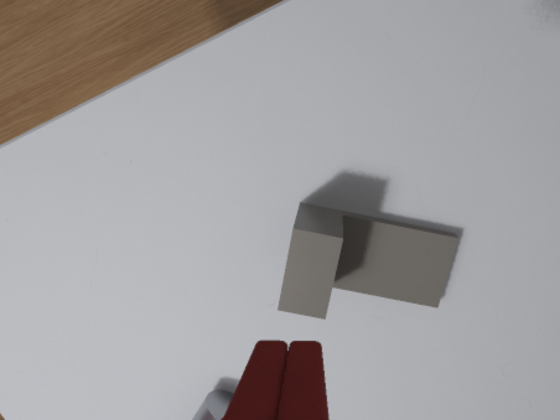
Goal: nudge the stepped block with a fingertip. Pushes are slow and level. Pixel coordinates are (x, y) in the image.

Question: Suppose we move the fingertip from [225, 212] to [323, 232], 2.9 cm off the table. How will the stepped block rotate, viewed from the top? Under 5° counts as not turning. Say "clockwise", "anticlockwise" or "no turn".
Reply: clockwise
